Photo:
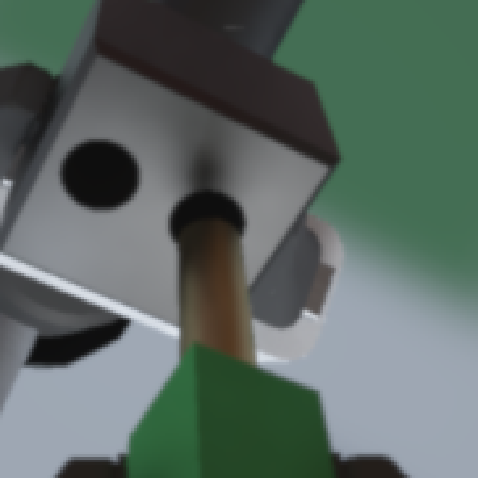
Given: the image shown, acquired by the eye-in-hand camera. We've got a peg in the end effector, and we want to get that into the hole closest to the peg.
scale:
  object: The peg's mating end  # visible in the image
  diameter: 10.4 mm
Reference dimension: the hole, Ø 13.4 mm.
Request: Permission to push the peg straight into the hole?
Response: Not yet. Tilt the peg's rear end 2° nearer to the camera, pivoting on its tip. Move the peg 2.1 mm further from the camera. Then slide it straight in.
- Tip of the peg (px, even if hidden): (209, 242)
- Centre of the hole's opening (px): (207, 224)
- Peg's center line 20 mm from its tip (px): (214, 318)
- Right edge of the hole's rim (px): (246, 221)
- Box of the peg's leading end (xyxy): [185, 221, 232, 261]
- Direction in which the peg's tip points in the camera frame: [-0.01, -0.56, 0.83]
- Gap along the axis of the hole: 9.3 mm
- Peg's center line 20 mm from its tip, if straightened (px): (213, 314)
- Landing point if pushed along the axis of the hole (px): (207, 213)
